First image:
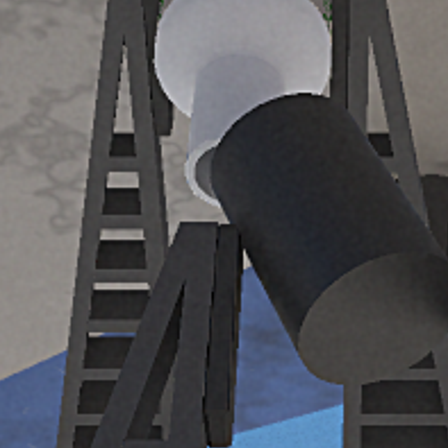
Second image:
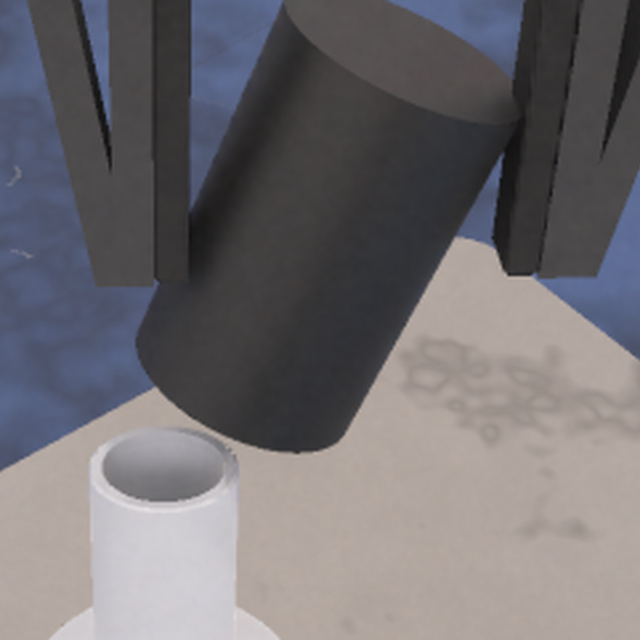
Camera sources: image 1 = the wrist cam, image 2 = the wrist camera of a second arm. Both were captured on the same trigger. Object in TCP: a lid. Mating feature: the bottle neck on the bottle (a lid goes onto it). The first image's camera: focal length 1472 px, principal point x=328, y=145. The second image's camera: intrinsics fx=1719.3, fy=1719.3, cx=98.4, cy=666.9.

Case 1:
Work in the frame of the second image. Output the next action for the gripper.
Swing the lid's back end 22 deg left, pivoting on its leading end. Move the lid 5.5 mm left and 5.6 mm towards the camera. Then push it straight on.
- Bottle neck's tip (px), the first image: x=234, y=174
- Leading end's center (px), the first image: x=284, y=156
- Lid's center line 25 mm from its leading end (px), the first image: x=378, y=314
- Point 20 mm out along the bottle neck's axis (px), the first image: x=224, y=304
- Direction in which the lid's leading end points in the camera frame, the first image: [-0.37, -0.59, 0.72]
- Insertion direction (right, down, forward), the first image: [0.00, -0.64, 0.77]
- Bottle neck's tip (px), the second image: x=163, y=465
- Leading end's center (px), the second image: x=241, y=382
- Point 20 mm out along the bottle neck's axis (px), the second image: x=163, y=205
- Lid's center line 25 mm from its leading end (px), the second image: x=399, y=64
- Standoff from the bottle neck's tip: 3.5 mm
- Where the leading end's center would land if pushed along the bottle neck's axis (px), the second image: x=240, y=422
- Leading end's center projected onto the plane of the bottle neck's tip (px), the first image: x=284, y=135

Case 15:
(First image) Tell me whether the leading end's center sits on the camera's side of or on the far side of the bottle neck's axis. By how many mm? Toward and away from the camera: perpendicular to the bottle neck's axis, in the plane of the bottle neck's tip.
Camera's side, 5.8 mm

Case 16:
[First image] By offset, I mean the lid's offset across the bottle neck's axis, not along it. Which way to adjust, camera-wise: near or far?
Far.
